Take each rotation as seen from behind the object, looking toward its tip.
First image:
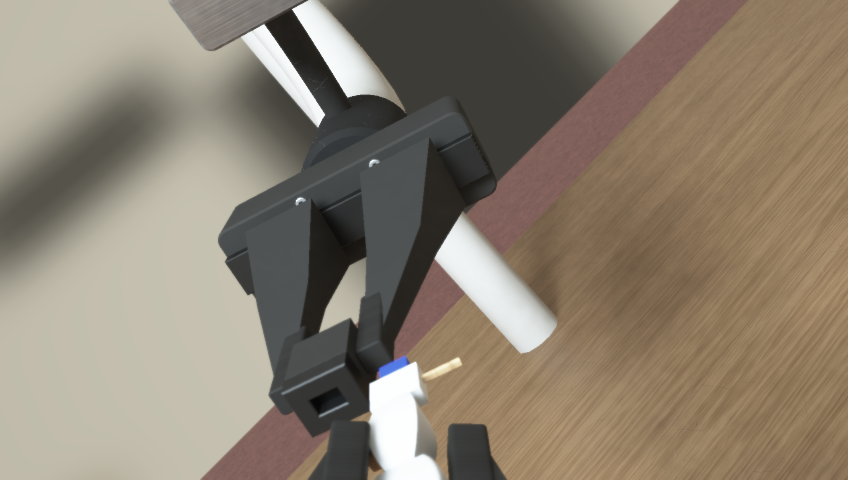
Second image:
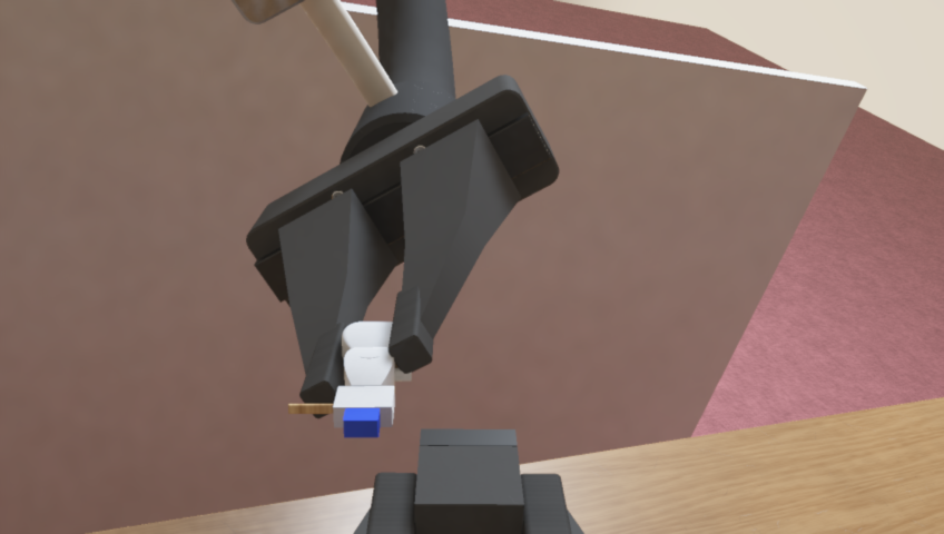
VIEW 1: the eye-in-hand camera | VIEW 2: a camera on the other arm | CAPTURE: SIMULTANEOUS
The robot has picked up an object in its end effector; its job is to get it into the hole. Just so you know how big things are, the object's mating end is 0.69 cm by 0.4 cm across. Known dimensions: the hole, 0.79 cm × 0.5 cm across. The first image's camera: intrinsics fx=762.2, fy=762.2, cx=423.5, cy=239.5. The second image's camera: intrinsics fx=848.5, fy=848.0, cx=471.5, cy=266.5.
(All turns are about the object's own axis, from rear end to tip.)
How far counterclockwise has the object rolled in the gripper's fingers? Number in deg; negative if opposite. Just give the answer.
30
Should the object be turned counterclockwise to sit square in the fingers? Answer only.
no
